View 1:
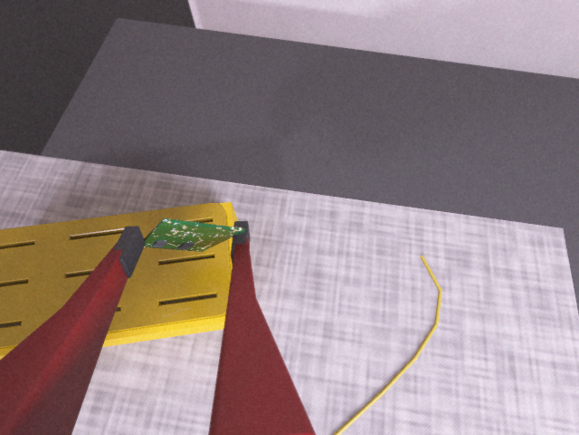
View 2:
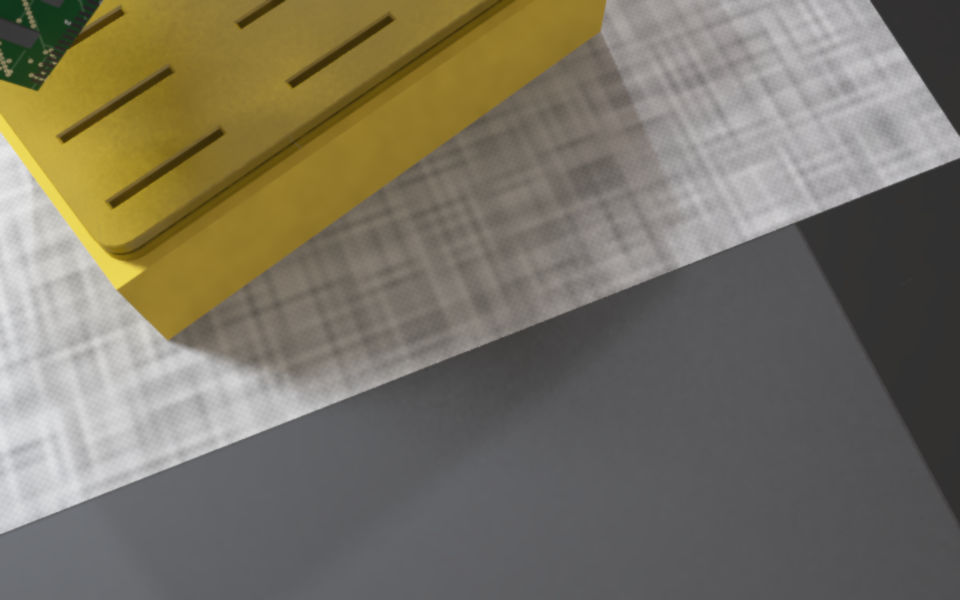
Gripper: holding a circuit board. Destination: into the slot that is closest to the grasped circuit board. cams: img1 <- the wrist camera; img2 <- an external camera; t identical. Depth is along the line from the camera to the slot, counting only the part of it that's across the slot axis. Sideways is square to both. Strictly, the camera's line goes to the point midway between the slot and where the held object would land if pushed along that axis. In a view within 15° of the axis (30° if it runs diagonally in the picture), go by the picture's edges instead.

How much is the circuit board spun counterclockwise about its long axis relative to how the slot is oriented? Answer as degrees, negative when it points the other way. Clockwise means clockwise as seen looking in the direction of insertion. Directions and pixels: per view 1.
-5
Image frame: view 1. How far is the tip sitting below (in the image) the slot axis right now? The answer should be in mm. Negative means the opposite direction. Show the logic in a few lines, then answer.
Tip at [171, 248], slot at [186, 259]
Gap along the axis ≈ 30.2 mm
Pushed straight in, it lands at [186, 261]
Its miss has a component of 2.2 px down in the image
Scale that way ≈ 1.43 px/mm
Offset = 2.2 / 1.43 = 1.5 mm
Answer: 1.5
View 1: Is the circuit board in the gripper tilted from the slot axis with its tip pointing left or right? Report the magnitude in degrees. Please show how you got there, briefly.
Tip at [171, 248]
50 mm back along its center line: [197, 231]
If it were straight, that would be at [135, 216]
The difference has a component of 57.7 px right
At about 2.14 px/mm, that's 57.7 / 2.14 = 27.0 mm
Its back end leans asin(27.0 / 50) = 33° that way, so its tip points left
Answer: left, 33°
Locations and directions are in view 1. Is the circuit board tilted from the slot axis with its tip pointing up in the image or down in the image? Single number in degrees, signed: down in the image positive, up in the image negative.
-5
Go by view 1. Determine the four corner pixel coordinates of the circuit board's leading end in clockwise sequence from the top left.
[138, 244], [202, 249], [201, 251], [138, 247]
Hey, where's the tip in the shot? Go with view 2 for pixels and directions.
[73, 39]
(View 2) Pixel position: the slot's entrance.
[116, 103]
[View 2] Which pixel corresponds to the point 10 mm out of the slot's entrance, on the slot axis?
[104, 84]
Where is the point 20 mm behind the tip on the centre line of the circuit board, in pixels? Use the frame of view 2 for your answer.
[4, 13]
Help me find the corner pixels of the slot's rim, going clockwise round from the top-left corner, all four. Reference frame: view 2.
[58, 136], [168, 65], [173, 71], [63, 142]
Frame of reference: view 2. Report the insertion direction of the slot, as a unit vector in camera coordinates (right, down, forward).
[0.00, 0.34, 0.94]
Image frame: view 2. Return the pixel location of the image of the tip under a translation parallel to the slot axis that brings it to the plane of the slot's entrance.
[114, 99]
